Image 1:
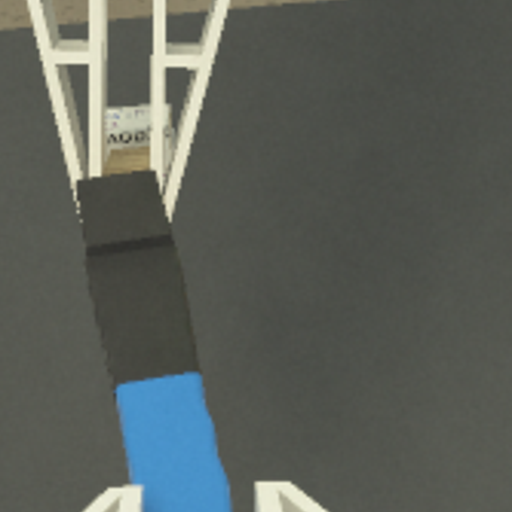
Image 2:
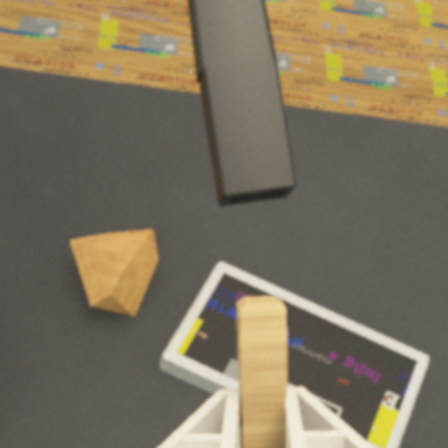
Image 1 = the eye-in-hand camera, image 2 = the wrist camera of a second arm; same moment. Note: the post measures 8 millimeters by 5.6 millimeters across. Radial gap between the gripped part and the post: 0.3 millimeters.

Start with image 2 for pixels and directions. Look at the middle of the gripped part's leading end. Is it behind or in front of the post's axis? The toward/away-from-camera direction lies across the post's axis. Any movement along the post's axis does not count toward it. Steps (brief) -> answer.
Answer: Leading end at x=256, y=197, post at x=261, y=299
Gap along the axis ≈ 18.4 mm
Pushed straight on, it lands at x=258, y=304
Its miss has a component of 5.5 px toward the viewer
Scale that way ≈ 1.67 px/mm
Offset = 5.5 / 1.67 = 3.3 mm
Answer: in front

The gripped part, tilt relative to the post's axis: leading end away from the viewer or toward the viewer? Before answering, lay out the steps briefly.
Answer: If it were straight, the gripped part would be seen about 80° from end-on
It's seen about 100° from end-on
Its rear end leans 100 - 80 = 20° away from the viewer, so its leading end points toward the viewer
Answer: toward
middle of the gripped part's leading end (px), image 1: x=118, y=201
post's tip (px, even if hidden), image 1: x=120, y=205
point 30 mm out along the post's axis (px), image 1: x=112, y=235
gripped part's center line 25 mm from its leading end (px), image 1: x=136, y=287
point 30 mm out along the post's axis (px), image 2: x=258, y=122
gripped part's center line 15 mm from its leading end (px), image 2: x=242, y=106
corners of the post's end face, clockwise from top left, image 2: x=244, y=297, x=275, y=296, x=278, y=301, x=246, y=302
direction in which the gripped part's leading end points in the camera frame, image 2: [0.16, 0.99, 0.00]
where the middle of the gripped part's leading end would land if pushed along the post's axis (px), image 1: x=123, y=185
